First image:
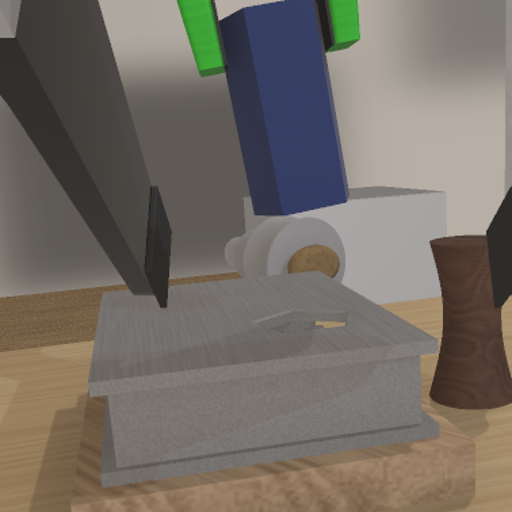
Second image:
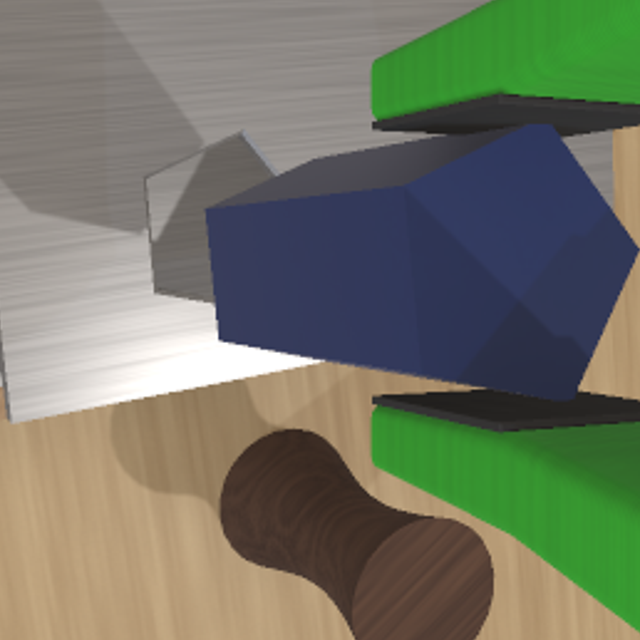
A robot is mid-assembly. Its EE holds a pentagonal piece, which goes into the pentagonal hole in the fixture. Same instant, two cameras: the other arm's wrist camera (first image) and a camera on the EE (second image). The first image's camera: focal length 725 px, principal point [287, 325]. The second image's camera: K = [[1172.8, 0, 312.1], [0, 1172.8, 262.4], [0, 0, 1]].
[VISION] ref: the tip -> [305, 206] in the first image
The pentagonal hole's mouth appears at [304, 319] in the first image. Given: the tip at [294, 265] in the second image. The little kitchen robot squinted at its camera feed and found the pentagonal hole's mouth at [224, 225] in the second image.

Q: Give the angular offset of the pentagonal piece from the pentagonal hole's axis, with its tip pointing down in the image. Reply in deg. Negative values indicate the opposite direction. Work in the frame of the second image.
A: 7
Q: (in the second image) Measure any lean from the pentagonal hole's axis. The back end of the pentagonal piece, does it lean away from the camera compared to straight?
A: No
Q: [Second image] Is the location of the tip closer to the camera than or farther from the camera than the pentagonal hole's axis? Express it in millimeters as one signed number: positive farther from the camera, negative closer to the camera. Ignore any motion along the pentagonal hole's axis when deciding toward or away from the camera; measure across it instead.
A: -2.4
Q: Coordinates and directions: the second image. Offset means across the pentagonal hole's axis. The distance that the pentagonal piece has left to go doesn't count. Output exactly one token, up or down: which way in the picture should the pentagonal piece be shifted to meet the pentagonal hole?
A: up
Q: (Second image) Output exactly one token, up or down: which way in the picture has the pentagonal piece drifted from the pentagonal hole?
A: down
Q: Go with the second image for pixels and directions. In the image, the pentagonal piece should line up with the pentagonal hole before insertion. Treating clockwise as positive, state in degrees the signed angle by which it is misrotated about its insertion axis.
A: +2°
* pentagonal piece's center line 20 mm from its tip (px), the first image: [290, 125]
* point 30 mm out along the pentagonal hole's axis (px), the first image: [297, 205]
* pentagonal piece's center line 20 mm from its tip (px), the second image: [372, 265]
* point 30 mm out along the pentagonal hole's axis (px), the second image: [316, 249]
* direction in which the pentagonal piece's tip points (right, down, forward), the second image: [-0.43, 0.00, 0.90]
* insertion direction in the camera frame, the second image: [-0.45, -0.13, 0.89]
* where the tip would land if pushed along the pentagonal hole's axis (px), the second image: [204, 238]
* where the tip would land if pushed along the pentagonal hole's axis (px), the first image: [312, 321]
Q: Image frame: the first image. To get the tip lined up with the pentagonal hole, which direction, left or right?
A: left
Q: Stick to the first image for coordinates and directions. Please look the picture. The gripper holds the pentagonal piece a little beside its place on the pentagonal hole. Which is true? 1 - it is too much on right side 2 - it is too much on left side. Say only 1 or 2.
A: 1
